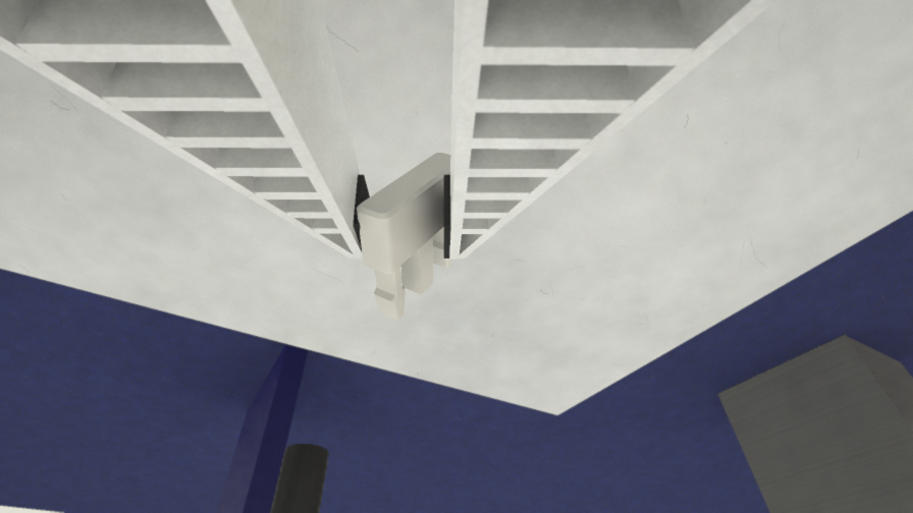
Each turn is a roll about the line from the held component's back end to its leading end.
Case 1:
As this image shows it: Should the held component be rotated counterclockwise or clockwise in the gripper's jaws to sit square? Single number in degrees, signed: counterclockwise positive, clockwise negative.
31
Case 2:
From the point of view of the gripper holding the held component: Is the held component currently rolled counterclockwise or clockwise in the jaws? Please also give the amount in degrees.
31 deg clockwise
